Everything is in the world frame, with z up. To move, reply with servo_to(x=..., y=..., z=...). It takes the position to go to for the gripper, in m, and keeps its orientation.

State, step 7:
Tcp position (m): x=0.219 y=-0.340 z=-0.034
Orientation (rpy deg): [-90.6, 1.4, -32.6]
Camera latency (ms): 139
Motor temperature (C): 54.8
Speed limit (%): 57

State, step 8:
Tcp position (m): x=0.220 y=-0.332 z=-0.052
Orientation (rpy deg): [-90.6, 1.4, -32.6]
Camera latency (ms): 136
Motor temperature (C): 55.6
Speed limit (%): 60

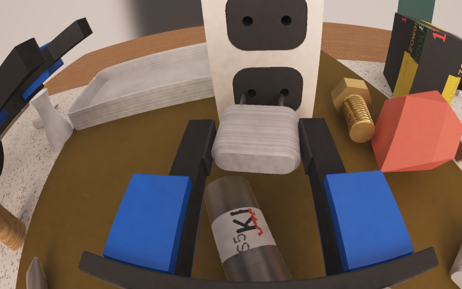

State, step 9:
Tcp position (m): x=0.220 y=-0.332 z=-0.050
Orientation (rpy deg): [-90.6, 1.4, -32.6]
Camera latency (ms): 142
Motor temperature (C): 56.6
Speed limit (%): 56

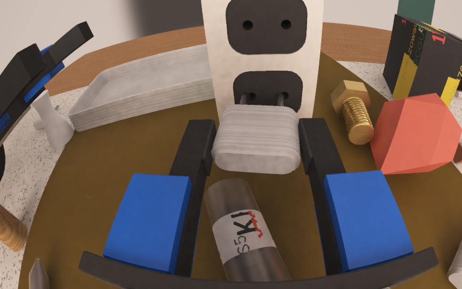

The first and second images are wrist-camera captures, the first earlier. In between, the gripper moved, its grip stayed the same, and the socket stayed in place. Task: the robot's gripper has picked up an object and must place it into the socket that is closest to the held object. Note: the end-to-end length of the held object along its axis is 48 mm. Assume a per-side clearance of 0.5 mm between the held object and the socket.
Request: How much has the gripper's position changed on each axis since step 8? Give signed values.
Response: x=0.000 y=0.000 z=0.002
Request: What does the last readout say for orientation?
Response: [-90.6, 1.4, -32.6]
